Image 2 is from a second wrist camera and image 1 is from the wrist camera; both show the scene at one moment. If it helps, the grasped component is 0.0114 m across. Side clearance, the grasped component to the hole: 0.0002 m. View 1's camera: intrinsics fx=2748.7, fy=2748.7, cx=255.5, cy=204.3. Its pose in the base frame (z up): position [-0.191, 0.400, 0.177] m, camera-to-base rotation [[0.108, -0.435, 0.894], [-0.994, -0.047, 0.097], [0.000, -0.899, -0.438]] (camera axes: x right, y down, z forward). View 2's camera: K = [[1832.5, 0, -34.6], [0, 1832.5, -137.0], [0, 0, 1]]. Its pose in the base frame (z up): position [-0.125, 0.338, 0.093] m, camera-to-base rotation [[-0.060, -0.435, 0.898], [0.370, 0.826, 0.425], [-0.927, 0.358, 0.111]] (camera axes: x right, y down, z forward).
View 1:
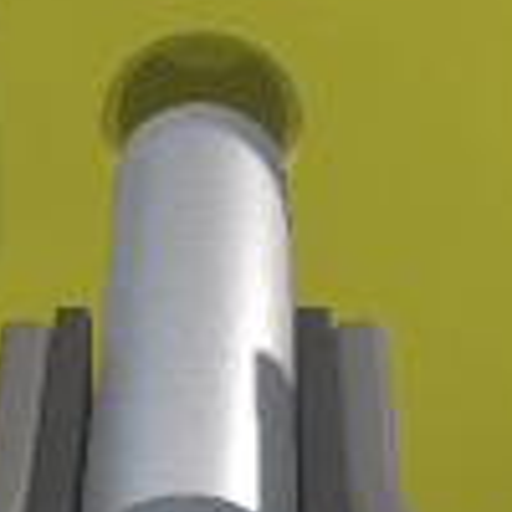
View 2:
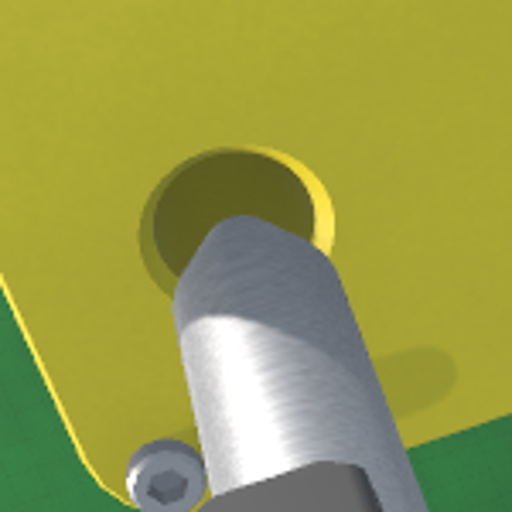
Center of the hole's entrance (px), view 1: (202, 126)
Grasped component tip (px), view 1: (201, 139)
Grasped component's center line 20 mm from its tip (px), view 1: (197, 275)
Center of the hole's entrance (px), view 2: (236, 232)
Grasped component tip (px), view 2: (241, 249)
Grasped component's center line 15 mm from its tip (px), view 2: (279, 378)
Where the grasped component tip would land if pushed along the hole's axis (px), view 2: (236, 232)
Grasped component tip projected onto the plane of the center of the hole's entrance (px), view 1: (202, 126)
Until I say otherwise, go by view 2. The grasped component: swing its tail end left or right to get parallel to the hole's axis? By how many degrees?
0°
